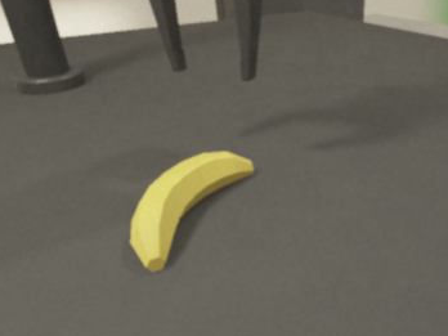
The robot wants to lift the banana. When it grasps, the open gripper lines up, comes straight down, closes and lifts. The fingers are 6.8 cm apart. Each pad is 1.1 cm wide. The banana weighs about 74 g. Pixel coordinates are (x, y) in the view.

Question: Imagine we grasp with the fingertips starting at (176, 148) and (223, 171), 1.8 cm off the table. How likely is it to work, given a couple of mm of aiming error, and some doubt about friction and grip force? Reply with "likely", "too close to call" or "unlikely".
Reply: too close to call
